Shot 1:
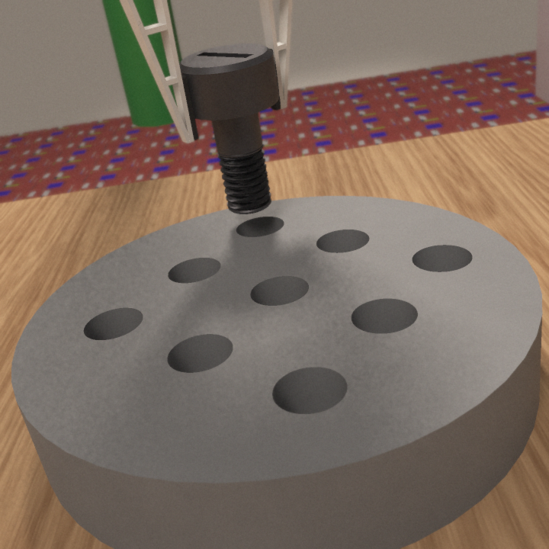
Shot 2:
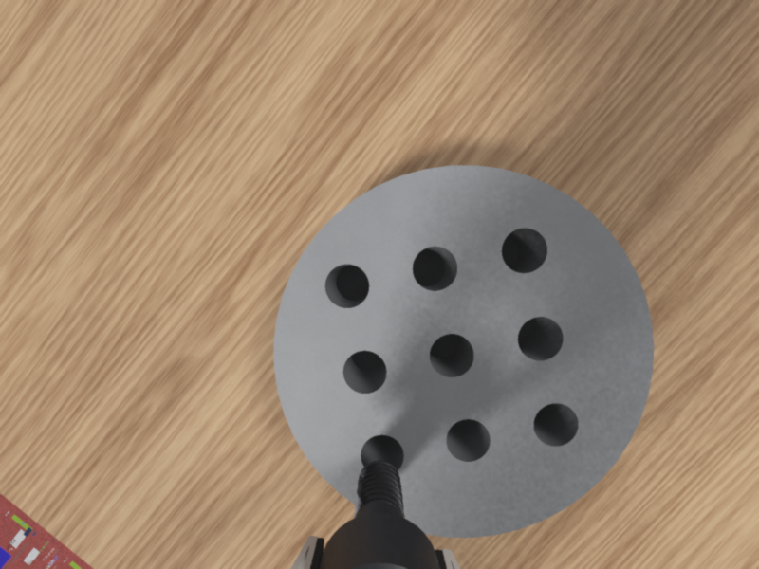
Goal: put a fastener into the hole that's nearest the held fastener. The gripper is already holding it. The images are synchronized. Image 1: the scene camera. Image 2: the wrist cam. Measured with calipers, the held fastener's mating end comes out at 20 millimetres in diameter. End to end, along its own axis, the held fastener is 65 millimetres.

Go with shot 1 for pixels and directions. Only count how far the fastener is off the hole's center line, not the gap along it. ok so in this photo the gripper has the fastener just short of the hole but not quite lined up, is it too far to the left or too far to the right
too far to the left

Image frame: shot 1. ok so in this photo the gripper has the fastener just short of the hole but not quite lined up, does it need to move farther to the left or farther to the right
farther to the right

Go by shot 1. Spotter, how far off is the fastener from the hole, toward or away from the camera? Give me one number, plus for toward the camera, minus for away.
-6 mm

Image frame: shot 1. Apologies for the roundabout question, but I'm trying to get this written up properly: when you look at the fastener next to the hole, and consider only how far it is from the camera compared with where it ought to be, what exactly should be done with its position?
Move it closer to the camera

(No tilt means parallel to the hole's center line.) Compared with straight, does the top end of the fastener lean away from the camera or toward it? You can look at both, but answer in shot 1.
toward

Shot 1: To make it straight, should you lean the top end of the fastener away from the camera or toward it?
away

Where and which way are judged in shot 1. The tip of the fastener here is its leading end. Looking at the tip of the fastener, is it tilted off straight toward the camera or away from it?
Away
